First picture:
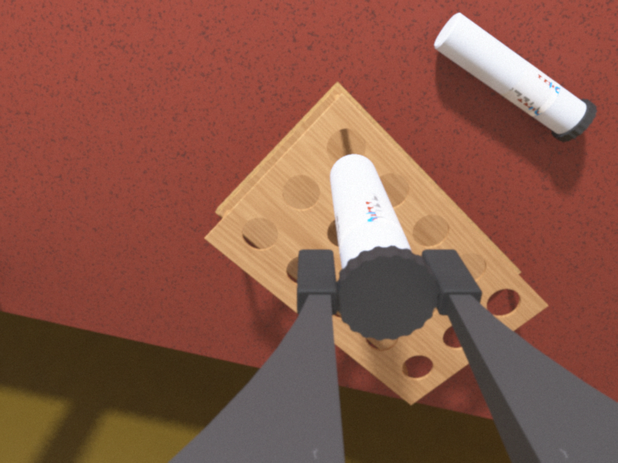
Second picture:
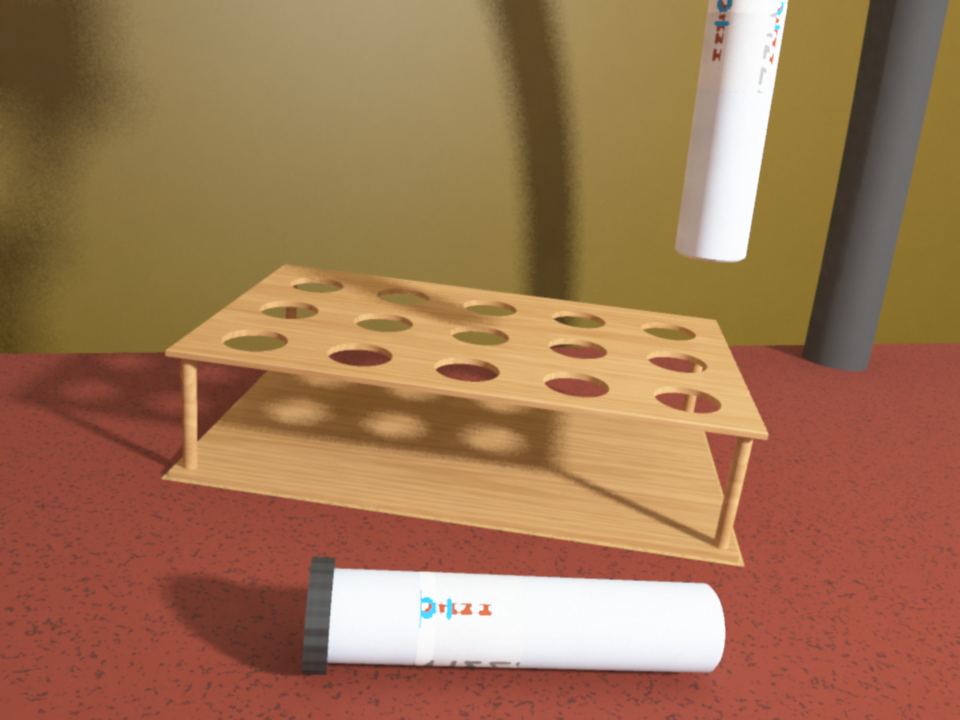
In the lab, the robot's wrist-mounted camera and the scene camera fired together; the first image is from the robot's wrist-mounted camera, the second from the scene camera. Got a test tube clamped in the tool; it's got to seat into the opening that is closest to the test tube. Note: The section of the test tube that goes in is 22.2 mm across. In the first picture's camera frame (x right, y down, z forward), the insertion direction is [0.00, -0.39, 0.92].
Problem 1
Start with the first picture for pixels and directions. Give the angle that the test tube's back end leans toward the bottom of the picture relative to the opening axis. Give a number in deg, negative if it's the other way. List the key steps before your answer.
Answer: Tip at (353, 176)
50 mm back along its center line: (364, 219)
If it were straight, that would be at (364, 213)
The difference has a component of 6.1 px toward the bottom of the picture
At about 2.47 px/mm, that's 6.1 / 2.47 = 2.5 mm
Its back end leans asin(2.5 / 50) = 3° that way, so its tip points toward the top of the picture
Answer: +3
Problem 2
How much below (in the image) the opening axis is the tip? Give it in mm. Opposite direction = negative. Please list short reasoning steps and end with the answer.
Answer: Tip at (353, 176), opening at (346, 148)
Gap along the axis ≈ 49.8 mm
Pushed straight in, it lands at (345, 153)
Its miss has a component of 4.9 px toward the bottom of the picture
Scale that way ≈ 1.7 px/mm
Offset = 4.9 / 1.7 = 2.9 mm
Answer: +2.9
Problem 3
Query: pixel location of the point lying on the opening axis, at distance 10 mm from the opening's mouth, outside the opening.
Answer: (347, 152)
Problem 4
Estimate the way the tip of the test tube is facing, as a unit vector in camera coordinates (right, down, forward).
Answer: [0.00, -0.44, 0.90]
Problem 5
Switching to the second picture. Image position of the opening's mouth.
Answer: (687, 399)
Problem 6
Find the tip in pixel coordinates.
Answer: (709, 255)
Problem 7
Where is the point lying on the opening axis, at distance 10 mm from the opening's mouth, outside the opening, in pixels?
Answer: (692, 372)
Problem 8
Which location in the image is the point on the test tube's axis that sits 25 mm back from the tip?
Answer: (721, 177)
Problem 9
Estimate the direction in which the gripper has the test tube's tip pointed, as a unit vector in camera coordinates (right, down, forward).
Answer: [-0.07, 0.95, 0.31]
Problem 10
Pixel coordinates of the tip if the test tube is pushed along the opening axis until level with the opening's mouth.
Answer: (681, 396)
